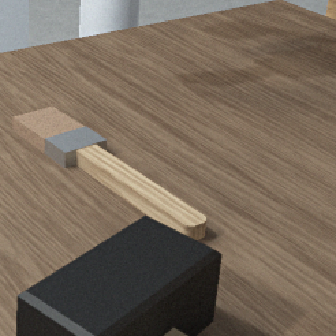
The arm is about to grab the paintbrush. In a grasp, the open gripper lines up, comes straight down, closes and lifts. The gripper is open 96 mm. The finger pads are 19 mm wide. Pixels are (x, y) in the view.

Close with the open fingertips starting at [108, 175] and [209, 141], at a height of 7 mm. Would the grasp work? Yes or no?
No
